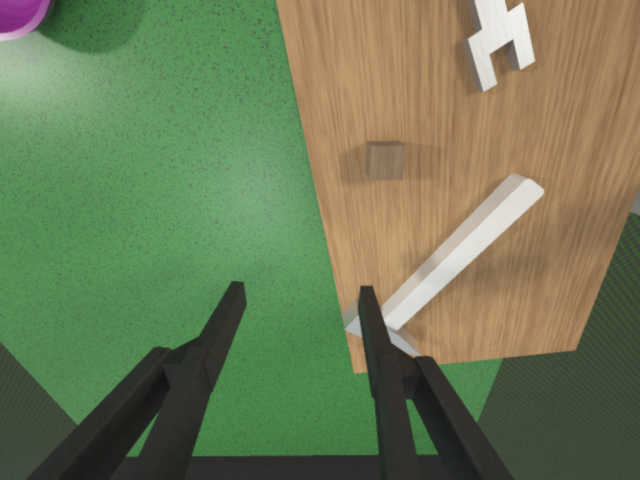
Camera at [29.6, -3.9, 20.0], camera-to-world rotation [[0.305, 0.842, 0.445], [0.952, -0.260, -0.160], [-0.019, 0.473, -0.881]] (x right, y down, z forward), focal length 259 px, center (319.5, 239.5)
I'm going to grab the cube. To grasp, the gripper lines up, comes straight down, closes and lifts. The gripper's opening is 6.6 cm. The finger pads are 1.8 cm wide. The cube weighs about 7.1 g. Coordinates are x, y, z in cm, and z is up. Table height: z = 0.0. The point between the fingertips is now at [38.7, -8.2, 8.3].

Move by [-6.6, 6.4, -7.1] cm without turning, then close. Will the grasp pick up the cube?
No.

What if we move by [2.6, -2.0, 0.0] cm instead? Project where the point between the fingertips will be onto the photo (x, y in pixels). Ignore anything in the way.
[285, 332]

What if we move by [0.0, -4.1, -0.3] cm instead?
[239, 307]

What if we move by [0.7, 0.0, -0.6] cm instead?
[306, 296]

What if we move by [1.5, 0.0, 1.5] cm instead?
[309, 333]
